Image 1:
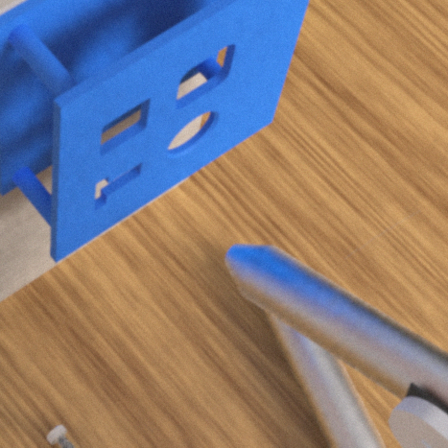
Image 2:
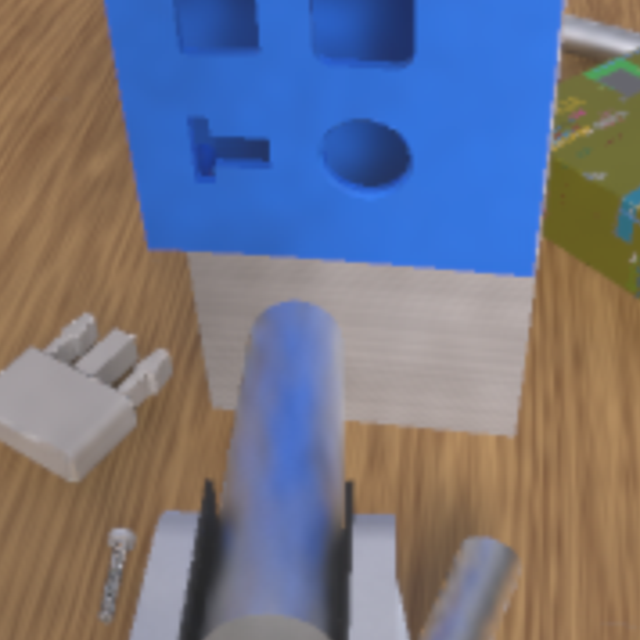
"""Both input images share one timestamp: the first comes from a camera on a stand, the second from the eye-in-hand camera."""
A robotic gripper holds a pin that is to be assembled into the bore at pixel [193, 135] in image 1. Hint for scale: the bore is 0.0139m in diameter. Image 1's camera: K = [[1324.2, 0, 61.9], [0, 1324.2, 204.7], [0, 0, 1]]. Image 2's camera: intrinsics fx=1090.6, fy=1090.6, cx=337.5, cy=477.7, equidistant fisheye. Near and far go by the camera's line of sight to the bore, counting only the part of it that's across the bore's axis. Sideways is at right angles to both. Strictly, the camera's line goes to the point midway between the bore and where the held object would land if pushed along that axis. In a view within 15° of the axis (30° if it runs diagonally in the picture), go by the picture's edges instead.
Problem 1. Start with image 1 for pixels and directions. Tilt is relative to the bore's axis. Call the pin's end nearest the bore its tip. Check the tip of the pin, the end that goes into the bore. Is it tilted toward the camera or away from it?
Away from it
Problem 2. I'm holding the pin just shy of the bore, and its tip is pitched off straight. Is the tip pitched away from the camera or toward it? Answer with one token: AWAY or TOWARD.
AWAY
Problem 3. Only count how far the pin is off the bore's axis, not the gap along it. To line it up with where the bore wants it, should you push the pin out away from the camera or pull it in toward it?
Pull in
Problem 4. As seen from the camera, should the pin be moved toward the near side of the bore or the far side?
near
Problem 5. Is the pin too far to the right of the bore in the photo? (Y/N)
N
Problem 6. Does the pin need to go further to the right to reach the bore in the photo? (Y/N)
Y
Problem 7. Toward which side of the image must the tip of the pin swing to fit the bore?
Right
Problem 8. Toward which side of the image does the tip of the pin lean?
Left
